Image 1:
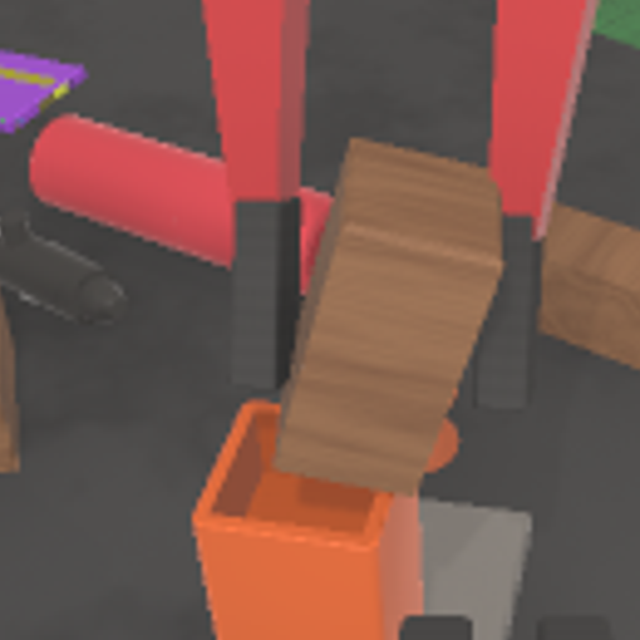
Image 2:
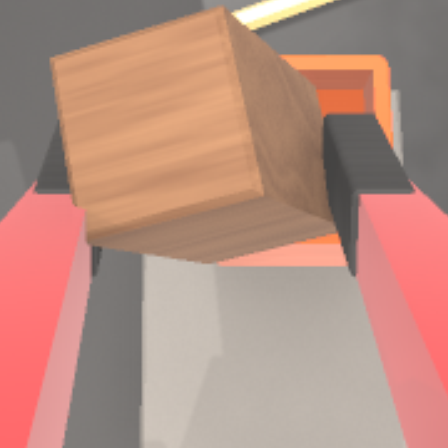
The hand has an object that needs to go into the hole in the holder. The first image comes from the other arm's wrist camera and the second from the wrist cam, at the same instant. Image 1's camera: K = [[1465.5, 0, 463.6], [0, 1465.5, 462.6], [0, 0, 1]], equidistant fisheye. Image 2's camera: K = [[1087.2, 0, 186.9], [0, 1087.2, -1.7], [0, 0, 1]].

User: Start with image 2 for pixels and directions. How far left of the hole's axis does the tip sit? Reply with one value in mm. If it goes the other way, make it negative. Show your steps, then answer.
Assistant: Tip at (263, 175), hole at (298, 146)
Gap along the axis ≈ 3.4 mm
Pushed straight in, it lands at (263, 178)
Its miss has a component of 35.6 px left
Scale that way ≈ 6.64 px/mm
Offset = 35.6 / 6.64 = 5.4 mm
Answer: 5.4
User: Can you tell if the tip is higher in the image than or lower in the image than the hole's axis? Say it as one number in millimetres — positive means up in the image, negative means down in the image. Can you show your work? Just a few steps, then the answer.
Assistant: Tip at (263, 175), hole at (298, 146)
Gap along the axis ≈ 3.4 mm
Pushed straight in, it lands at (263, 178)
Its miss has a component of 31.9 px down in the image
Scale that way ≈ 6.62 px/mm
Offset = 31.9 / 6.62 = 4.8 mm
Answer: -4.8
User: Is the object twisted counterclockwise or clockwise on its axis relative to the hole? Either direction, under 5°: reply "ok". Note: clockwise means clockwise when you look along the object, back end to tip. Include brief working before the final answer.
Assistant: Across its tip, its midline runs from (249, 111) to (278, 241)
Matched to the hole, that would run from (262, 109) to (265, 243)
So it's rolled about 11° counterclockwise
Answer: counterclockwise
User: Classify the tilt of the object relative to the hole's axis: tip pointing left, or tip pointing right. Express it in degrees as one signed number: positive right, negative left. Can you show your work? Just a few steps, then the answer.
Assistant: Tip at (263, 175)
30 mm back along its center line: (197, 144)
If it were straight, that would be at (268, 139)
The difference has a component of 70.9 px left
At about 8.22 px/mm, that's 70.9 / 8.22 = 8.6 mm
Its back end leans asin(8.6 / 30) = 17° that way, so its tip points right
Answer: 17
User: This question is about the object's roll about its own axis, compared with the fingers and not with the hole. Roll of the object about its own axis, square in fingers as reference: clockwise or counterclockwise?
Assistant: counterclockwise
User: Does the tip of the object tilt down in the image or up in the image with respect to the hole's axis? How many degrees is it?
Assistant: 1° up
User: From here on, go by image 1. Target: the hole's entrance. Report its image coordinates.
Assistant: (306, 469)
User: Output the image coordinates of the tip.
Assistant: (346, 436)
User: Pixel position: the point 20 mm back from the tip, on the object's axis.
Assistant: (377, 341)
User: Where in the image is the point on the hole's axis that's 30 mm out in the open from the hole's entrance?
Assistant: (289, 313)
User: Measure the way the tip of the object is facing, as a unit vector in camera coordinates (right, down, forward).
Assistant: [-0.28, 0.67, 0.69]
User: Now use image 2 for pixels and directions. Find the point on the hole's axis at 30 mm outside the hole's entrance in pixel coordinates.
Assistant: (310, 105)
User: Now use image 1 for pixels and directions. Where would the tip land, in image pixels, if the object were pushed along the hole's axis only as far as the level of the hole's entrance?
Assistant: (347, 452)
